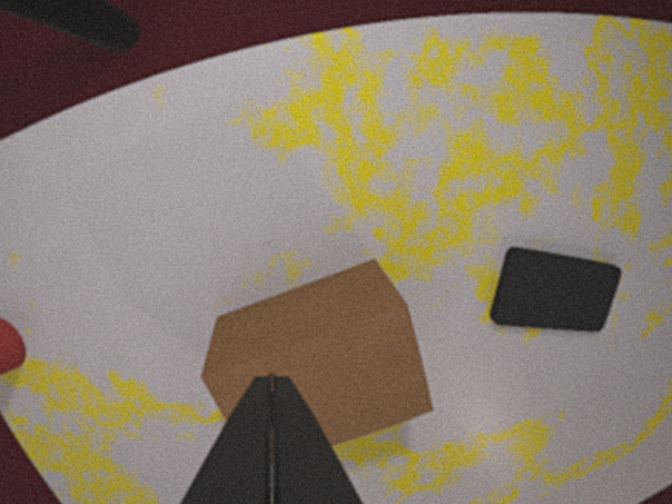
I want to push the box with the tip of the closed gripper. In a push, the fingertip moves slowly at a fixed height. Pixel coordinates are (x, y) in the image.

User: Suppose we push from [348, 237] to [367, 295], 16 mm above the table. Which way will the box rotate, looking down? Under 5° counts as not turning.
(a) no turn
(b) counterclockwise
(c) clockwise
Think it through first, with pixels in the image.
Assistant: In the image, it goes mostly down.
The center of mass is at [317, 361]. Projected to the push's height, it's at [314, 343].
The push's line passes right of the center of mass.
Pushing down, right of the center of mass, turns it clockwise.
Answer: c
